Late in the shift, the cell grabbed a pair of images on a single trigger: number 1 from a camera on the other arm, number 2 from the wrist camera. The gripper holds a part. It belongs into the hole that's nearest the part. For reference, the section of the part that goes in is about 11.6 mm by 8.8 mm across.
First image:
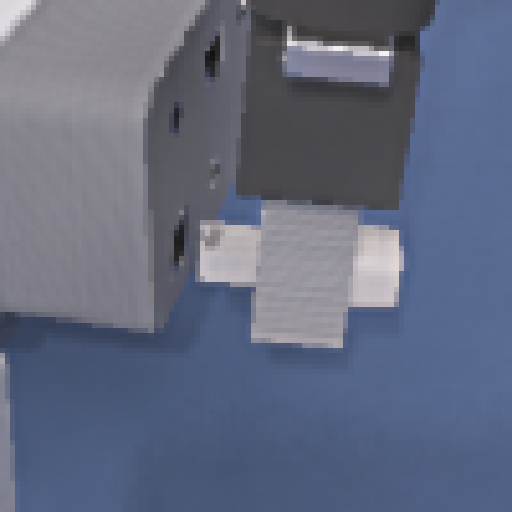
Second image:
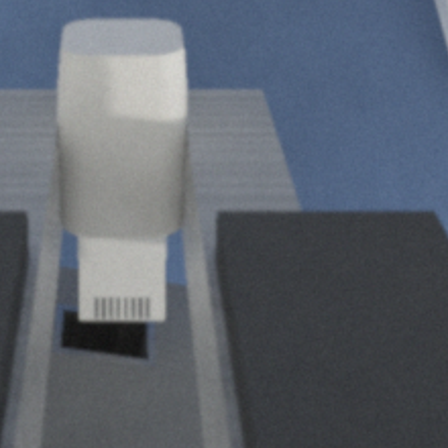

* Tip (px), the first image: [200, 250]
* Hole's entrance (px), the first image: [179, 241]
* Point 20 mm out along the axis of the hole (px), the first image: [273, 253]
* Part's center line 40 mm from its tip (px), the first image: [393, 269]
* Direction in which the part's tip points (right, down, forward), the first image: [-0.99, -0.10, -0.03]
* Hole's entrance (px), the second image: [104, 334]
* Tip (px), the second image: [122, 306]
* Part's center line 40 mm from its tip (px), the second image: [122, 41]
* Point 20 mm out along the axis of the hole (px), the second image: [130, 219]
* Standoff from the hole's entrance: 4.9 mm
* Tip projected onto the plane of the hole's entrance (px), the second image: [116, 333]
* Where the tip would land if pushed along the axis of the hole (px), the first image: [177, 247]

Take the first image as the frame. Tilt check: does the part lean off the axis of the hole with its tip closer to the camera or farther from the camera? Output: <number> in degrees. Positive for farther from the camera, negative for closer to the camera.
-11.2

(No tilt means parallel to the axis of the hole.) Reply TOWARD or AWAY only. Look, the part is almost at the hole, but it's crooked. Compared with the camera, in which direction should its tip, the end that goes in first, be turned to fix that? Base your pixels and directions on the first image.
AWAY

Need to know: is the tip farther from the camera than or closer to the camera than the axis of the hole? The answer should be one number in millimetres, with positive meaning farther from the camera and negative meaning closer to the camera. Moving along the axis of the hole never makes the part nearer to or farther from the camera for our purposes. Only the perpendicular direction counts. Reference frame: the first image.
-1.0

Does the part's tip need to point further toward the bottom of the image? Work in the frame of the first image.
No

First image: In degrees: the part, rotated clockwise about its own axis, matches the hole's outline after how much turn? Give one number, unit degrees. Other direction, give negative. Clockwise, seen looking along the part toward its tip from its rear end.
0.0

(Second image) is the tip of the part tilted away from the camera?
no

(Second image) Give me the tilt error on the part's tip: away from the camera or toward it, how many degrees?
Toward the camera, 3.3°
